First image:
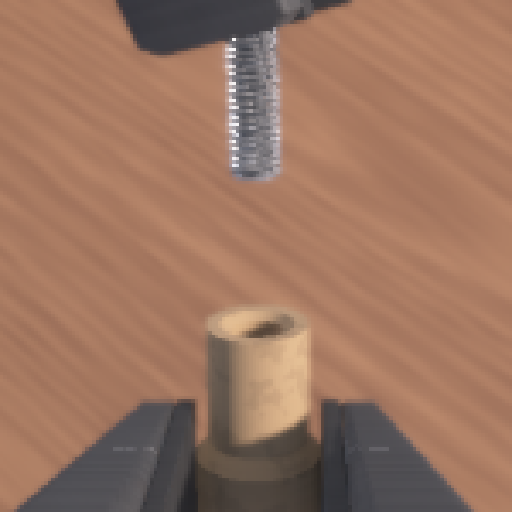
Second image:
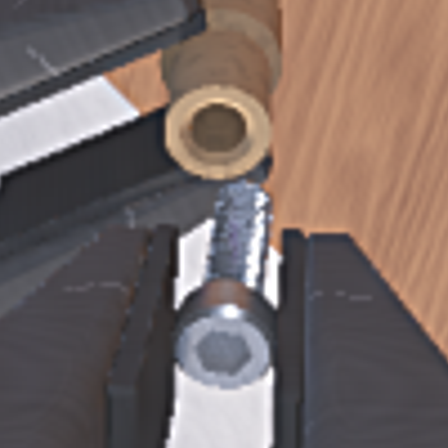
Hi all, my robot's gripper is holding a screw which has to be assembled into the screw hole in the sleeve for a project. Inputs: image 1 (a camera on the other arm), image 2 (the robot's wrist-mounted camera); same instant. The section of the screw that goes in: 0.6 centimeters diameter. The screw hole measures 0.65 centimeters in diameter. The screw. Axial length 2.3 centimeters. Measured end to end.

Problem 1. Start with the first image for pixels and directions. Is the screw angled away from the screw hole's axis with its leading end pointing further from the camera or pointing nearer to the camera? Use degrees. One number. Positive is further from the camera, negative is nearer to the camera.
4.4
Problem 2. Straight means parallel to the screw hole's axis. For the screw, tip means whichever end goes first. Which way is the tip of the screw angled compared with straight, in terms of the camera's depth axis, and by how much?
Away from the camera, 4.4°
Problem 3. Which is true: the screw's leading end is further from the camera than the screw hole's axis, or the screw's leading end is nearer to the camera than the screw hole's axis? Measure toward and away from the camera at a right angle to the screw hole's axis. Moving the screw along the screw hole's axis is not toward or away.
further
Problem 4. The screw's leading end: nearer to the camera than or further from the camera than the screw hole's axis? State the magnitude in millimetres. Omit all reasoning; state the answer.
3.5 mm further
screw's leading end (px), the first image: x=255, y=173
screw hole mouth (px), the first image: x=257, y=323
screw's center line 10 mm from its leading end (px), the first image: x=253, y=88
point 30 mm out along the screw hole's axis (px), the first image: x=254, y=62
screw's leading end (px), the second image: x=245, y=204
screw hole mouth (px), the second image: x=217, y=132
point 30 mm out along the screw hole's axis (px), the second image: x=210, y=295
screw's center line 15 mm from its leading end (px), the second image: x=231, y=296
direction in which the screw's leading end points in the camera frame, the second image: [0.07, -0.45, 0.89]
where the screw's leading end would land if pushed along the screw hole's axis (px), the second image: x=246, y=121
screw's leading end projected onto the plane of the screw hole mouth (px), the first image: x=257, y=312
